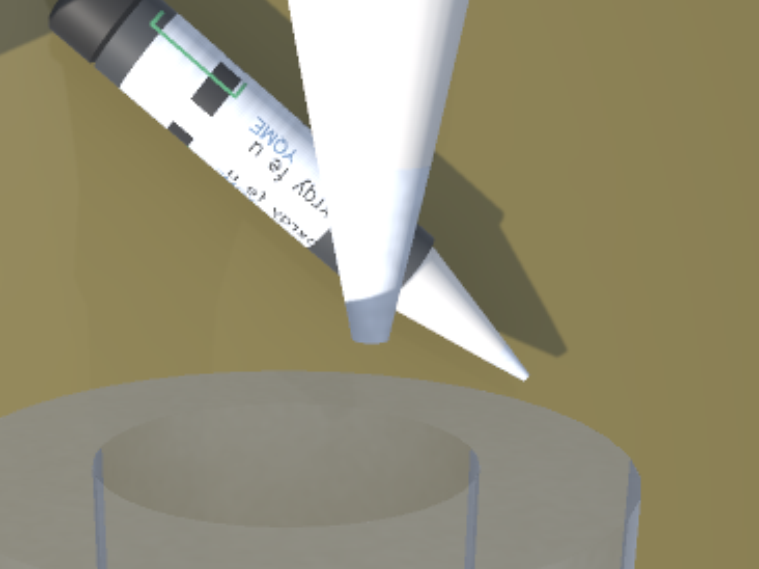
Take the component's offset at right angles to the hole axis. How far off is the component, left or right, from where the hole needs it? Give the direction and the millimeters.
3.8 mm right
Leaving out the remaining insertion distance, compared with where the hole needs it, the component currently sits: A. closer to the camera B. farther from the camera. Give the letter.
B
